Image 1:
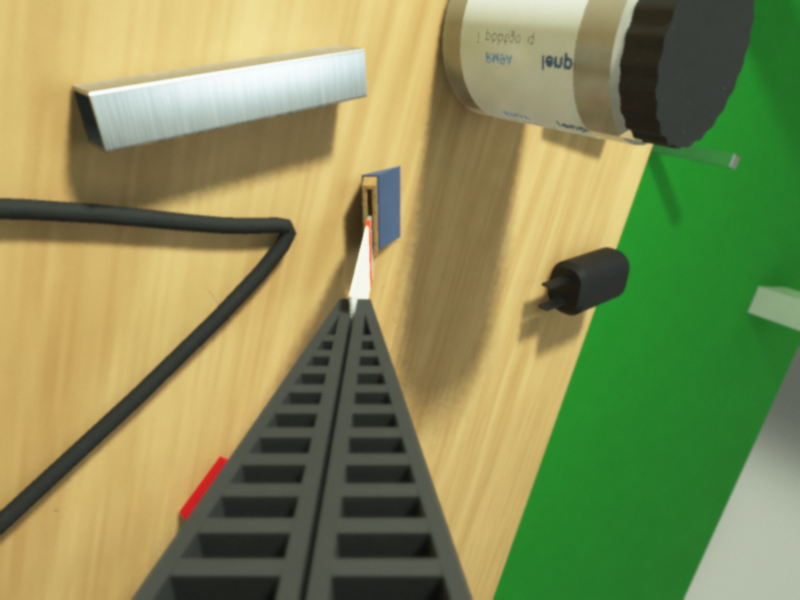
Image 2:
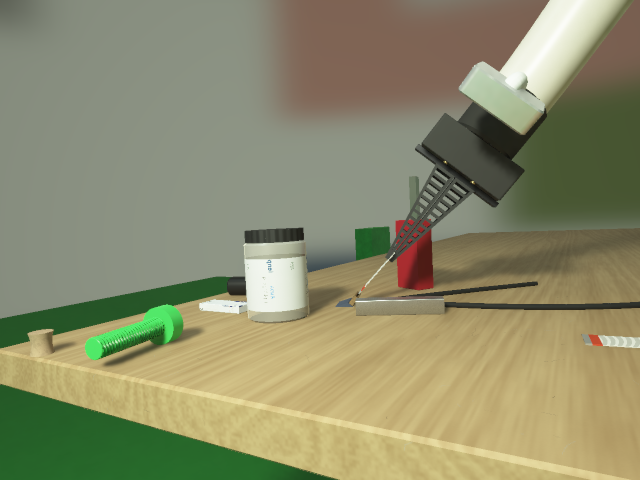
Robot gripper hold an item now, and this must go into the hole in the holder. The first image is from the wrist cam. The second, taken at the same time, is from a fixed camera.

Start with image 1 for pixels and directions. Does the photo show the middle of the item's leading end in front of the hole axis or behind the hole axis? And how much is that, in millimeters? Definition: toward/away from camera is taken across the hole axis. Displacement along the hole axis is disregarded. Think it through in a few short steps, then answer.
Image 1: tip at (370, 246), hole at (369, 222)
Image 2: tip at (359, 292), hole at (358, 294)
Let g be the gap along the axis, d the offset away from image 1's camera, and s the offset to the right in image 1
s ≈ 1.3 mm
In image 1 it looks 8.7 mm out along the axis: 0.36 g + 0.93 d - 0.01 s = 8.7
In image 2 it looks 3.4 mm out along the axis: 0.98 g + 0.2 d + 0.02 s = 3.4
Solving: g = 1.7 mm, d = 8.7 mm
Final answer: 8.7 mm behind
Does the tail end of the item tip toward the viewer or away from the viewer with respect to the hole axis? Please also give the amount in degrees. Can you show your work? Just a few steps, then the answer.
If it were straight, the item would be seen about 23° from end-on
It's seen about 25° from end-on
Its tail end leans 25 - 23 = 2° away from the viewer, so its tip points toward the viewer
Final answer: 2° away
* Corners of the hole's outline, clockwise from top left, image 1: (366, 189), (371, 189), (372, 254), (368, 254)
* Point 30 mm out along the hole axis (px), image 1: (365, 255)
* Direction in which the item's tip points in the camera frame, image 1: [0.05, -0.49, 0.87]
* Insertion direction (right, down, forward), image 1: [0.00, -0.47, 0.88]
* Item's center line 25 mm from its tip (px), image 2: (374, 275)
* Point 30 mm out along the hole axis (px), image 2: (374, 273)
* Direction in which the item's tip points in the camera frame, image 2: [-0.64, 0.76, 0.14]
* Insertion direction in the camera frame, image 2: [-0.60, 0.78, 0.16]
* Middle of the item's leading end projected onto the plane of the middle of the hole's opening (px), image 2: (358, 293)
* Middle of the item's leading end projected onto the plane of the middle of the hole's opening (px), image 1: (370, 245)
